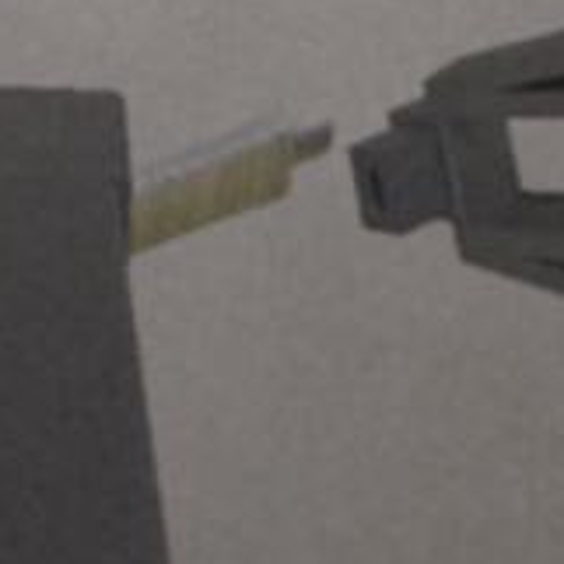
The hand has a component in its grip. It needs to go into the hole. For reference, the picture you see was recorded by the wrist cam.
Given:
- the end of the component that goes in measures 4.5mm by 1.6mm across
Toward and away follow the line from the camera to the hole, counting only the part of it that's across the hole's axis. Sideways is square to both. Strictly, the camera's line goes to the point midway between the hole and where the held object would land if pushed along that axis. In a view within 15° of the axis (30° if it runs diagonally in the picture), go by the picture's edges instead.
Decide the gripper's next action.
Roll the component 24° counterclockwise, as seen from its tail end. Move the component 7.2 mm down in the image and 1.3 mm towards the camera. Then slide it straight in.
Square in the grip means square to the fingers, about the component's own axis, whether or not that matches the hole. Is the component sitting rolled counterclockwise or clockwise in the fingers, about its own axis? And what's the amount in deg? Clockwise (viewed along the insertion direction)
Can't tell exactly from this view: probably between 20° clockwise and 11° counterclockwise. I'd look again from closer, or from another side.
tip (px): (328, 134)
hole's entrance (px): (374, 190)
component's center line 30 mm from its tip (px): (146, 207)
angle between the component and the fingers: 54°
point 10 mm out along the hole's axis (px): (320, 215)
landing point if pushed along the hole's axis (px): (340, 129)
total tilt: 0°
